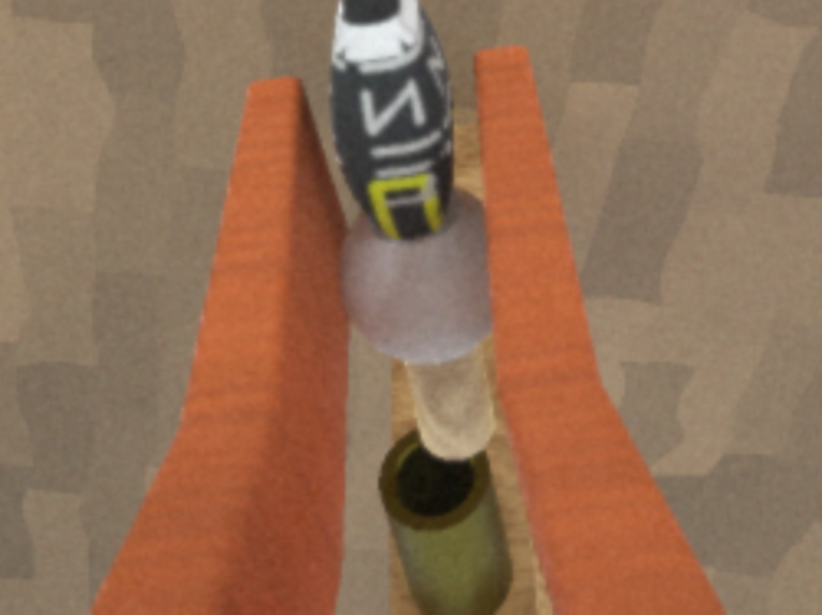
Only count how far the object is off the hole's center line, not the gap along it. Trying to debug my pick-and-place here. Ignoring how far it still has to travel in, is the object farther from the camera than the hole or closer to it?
Closer
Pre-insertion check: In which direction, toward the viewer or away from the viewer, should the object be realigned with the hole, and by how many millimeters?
Away from the viewer, 3.4 mm
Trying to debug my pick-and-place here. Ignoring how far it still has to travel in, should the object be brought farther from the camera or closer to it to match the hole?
Farther
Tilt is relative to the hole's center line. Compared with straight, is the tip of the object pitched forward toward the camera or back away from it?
The tip is pitched forward toward the camera.
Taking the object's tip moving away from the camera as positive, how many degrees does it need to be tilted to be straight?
6.6°
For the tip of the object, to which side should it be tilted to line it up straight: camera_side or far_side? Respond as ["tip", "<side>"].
["tip", "far_side"]
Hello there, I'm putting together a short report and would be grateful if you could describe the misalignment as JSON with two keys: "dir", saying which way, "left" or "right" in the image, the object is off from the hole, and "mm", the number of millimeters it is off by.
{"dir": "right", "mm": 3.3}
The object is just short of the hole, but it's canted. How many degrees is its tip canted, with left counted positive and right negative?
+2.1°
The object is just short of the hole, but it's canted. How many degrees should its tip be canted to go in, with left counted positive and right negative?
-2.1°
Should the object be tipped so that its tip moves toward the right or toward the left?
Its tip should move toward the right.
